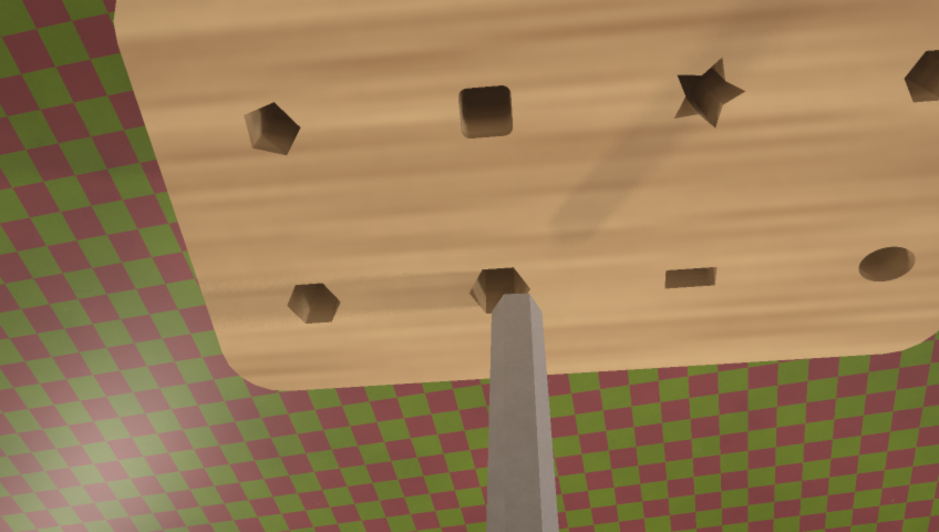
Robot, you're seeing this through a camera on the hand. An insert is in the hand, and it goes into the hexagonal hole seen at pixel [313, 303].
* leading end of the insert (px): [516, 311]
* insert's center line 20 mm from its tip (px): [518, 387]
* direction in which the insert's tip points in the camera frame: [0.04, -0.54, 0.84]
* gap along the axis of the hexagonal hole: 8 mm
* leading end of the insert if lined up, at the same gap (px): [305, 328]
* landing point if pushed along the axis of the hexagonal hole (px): [514, 287]
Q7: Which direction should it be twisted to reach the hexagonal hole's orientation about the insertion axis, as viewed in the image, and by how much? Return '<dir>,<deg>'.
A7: counterclockwise,3.0
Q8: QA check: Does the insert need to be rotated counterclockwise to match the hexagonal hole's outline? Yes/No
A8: Yes
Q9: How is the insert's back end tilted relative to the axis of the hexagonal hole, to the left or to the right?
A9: left
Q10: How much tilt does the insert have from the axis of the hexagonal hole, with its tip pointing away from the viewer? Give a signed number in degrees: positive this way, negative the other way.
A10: -1.4
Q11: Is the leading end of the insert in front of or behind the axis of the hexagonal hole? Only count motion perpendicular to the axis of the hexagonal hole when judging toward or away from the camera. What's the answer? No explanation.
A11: in front
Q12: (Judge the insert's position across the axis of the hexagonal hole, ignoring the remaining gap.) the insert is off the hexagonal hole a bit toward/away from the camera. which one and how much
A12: toward, 10 mm
